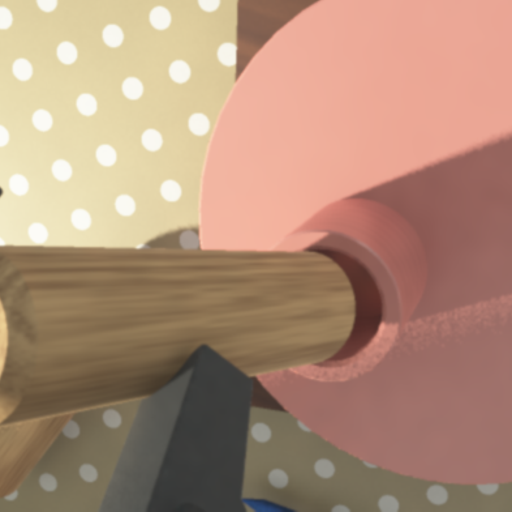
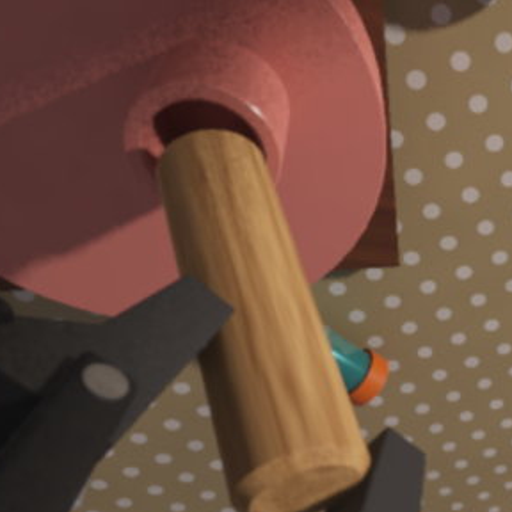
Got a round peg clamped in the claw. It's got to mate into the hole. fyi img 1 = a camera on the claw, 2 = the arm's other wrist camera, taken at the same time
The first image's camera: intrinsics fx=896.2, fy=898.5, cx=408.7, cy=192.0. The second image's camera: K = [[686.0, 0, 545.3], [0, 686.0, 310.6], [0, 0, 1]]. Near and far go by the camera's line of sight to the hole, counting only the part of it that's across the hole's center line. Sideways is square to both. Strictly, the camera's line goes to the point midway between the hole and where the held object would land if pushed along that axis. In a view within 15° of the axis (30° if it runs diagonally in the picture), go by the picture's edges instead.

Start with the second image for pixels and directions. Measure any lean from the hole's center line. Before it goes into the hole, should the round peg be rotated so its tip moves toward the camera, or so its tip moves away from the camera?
It should be rotated so its tip moves away from the camera.

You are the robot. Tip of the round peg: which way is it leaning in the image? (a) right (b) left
b

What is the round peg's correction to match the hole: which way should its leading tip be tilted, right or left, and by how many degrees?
Right, 19 degrees

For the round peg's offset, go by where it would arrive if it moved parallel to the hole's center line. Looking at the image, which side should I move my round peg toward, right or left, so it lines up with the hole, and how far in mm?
Left, 2 mm
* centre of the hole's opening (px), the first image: (323, 307)
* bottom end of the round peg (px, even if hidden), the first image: (311, 306)
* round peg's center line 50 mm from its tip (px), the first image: (107, 325)
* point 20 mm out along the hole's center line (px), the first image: (287, 350)
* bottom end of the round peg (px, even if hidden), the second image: (211, 164)
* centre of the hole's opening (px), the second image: (204, 154)
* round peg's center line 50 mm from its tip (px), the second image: (270, 370)
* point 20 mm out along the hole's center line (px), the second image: (186, 205)
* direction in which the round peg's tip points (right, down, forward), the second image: [-0.43, -0.75, 0.50]
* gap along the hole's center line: 3 mm
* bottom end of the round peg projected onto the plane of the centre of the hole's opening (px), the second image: (213, 158)
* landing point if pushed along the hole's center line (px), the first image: (316, 301)

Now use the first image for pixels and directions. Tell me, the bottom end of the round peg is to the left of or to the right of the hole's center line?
left

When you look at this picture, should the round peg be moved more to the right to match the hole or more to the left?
right
